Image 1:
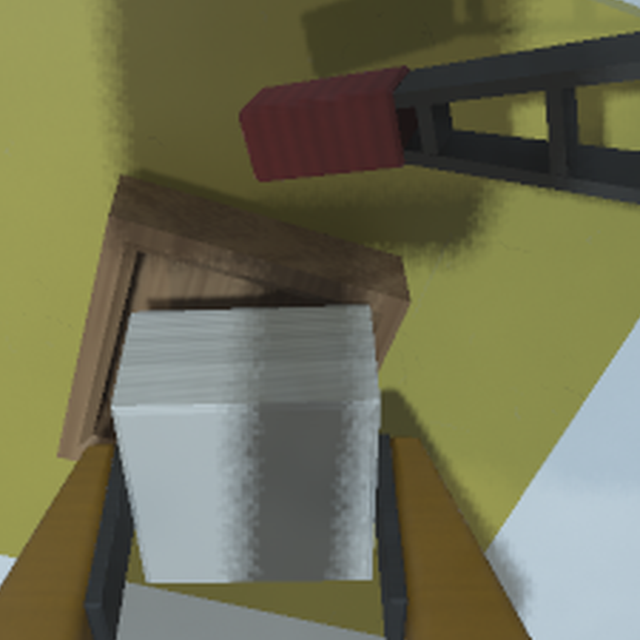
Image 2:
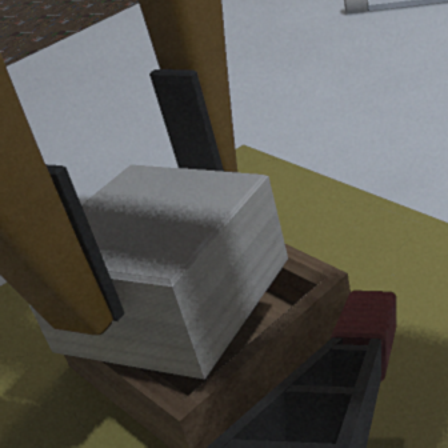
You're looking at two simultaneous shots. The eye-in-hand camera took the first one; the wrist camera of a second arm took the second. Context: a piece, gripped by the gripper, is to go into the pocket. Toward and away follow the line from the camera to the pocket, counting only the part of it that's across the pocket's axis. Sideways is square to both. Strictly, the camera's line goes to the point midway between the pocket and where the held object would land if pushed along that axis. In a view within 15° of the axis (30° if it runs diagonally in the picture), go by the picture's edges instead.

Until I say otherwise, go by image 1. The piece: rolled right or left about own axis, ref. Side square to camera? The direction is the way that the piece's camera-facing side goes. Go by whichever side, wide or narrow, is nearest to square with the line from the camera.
left
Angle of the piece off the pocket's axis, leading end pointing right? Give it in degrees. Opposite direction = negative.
1
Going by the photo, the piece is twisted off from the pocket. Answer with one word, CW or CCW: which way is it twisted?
CCW
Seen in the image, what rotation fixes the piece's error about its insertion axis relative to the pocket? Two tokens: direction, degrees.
clockwise 20
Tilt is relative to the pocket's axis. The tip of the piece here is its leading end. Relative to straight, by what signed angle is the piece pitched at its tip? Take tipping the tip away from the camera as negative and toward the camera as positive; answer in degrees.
+2°
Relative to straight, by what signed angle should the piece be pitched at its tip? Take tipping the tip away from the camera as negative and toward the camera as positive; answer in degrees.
-2°
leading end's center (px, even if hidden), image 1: (256, 399)
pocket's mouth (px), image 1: (221, 384)
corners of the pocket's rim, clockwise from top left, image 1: (136, 256), (367, 321), (292, 490), (91, 441)
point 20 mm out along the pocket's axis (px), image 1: (216, 461)
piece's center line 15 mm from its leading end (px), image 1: (253, 460)
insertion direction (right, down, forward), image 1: [0.01, -0.67, 0.74]
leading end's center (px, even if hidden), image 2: (179, 305)
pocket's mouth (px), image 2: (201, 296)
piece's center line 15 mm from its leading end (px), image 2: (160, 251)
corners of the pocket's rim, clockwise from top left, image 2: (82, 315), (214, 227), (316, 278), (185, 388)
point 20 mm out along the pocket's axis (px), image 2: (181, 227)
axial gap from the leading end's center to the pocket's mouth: 2.3 mm
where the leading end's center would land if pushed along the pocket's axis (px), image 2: (181, 313)
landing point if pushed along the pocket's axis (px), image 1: (256, 391)
